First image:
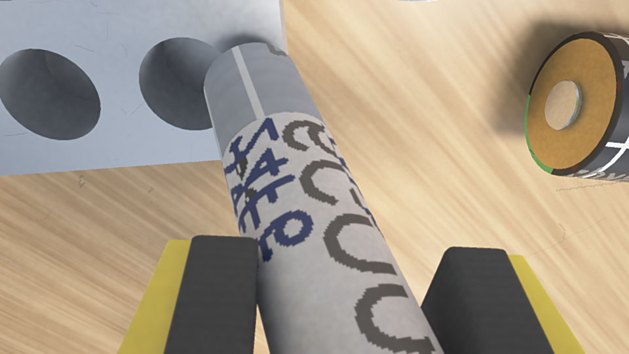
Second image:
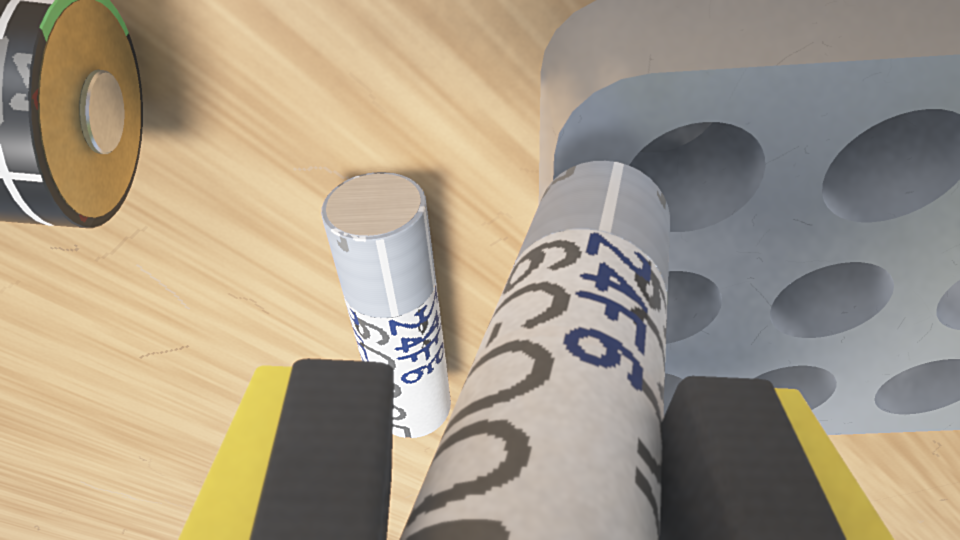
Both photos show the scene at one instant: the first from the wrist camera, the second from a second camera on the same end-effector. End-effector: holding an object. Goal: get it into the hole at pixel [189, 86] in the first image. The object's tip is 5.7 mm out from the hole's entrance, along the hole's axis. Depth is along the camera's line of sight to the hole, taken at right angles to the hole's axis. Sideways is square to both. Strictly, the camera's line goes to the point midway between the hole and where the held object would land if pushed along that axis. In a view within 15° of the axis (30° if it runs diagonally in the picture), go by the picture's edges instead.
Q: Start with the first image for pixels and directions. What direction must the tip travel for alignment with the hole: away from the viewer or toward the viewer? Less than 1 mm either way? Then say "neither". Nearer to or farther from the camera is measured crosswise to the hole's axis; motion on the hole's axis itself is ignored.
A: Away
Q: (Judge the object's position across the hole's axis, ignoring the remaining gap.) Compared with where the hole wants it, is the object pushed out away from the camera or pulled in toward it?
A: Pulled in
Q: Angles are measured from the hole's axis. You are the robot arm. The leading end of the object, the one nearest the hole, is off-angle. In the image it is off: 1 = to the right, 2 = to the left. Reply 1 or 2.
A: 2
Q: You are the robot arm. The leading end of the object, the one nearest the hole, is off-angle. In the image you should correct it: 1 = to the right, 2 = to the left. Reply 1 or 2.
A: 1
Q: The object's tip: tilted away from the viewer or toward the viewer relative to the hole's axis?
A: Toward
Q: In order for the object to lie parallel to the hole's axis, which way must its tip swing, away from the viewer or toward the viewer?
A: Away
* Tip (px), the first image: (251,84)
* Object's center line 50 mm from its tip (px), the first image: (342,325)
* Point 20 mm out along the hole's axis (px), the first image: (165,131)
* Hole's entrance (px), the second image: (692,181)
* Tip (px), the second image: (602,220)
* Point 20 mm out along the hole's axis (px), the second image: (731,283)
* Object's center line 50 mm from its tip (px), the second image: (539,502)
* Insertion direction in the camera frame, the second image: [-0.01, -0.72, 0.69]
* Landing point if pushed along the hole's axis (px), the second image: (596,194)
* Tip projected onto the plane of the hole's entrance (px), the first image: (253,74)
